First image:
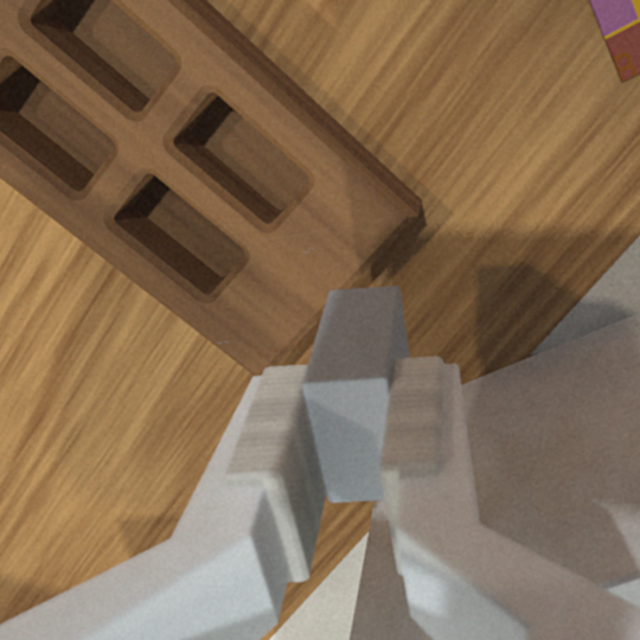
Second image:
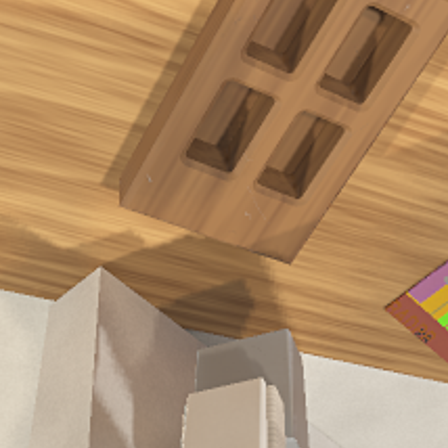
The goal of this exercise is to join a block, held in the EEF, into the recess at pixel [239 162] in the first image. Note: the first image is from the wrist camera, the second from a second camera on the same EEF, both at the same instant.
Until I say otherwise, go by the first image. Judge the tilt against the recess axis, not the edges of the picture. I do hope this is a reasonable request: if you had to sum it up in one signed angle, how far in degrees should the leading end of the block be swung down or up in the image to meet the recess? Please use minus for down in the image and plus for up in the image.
-8.4°
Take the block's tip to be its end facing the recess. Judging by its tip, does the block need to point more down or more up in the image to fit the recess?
down
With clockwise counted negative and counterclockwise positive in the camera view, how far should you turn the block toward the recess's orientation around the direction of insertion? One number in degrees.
+42.0°
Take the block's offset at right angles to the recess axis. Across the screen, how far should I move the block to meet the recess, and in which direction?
23.3 mm to the left
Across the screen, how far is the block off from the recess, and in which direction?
23.3 mm to the right
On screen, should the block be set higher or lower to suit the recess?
higher
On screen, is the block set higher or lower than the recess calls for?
lower
